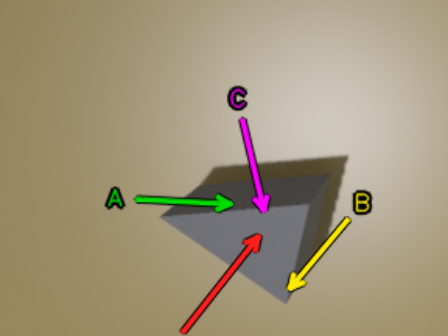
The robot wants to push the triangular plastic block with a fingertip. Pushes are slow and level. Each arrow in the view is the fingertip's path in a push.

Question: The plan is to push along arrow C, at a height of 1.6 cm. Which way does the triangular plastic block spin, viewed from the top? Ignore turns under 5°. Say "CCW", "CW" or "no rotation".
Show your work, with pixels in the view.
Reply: The push goes from (242, 120) to (263, 210).
In the view, it goes mostly down.
The center of mass is at (266, 224).
The push's line passes through the center of mass.
Pushing down, through the center of mass, slides it with almost no turn.
Answer: no rotation
